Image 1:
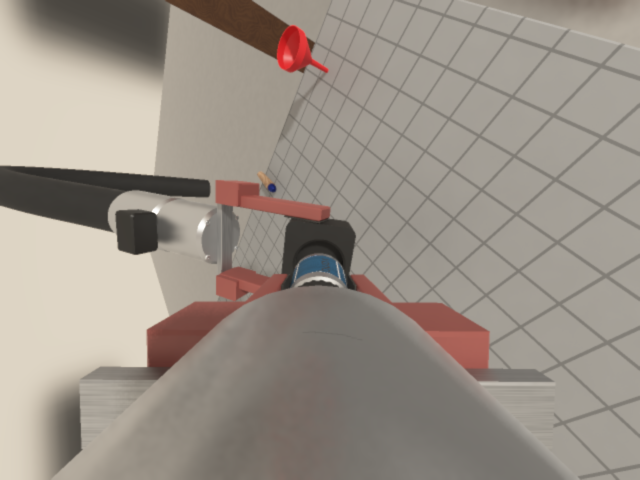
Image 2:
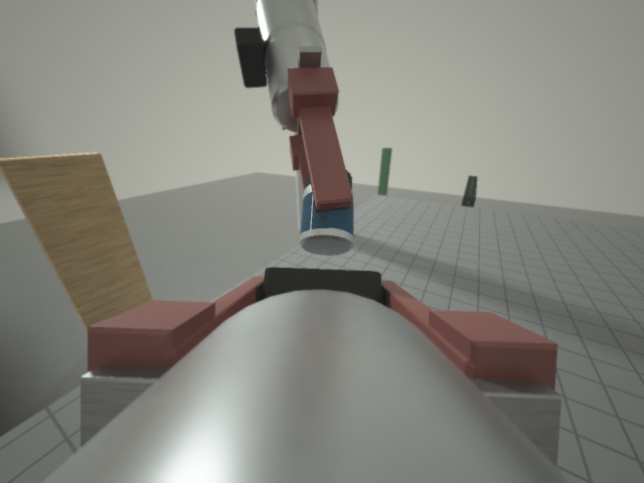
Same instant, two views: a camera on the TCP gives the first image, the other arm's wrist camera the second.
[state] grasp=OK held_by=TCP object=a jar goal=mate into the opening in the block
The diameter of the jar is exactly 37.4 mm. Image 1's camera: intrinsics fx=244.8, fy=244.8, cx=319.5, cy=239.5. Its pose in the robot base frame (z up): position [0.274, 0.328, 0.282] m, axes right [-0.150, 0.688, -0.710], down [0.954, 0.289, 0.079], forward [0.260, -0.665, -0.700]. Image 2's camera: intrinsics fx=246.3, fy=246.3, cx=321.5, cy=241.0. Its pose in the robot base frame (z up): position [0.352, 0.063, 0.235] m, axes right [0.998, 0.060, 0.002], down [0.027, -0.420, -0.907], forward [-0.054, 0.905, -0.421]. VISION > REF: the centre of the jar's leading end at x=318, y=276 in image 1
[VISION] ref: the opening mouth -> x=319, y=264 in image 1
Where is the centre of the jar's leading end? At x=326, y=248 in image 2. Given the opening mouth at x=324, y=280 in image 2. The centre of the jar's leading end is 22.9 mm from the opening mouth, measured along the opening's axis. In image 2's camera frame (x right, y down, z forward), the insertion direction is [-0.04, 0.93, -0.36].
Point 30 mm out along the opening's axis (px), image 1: x=319, y=280
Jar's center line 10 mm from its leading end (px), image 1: x=318, y=282
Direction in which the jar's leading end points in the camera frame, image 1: [0.00, -0.26, 0.96]
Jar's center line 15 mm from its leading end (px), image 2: x=327, y=228
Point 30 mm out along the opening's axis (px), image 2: x=326, y=238
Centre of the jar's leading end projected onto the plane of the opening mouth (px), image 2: x=325, y=280
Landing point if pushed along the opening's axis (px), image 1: x=319, y=265
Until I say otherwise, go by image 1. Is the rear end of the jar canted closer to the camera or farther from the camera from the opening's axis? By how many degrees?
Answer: 0°
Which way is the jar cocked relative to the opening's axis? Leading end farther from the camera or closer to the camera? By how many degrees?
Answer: 0°
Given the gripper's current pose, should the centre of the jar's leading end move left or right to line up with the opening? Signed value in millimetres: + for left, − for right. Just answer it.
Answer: -0.1
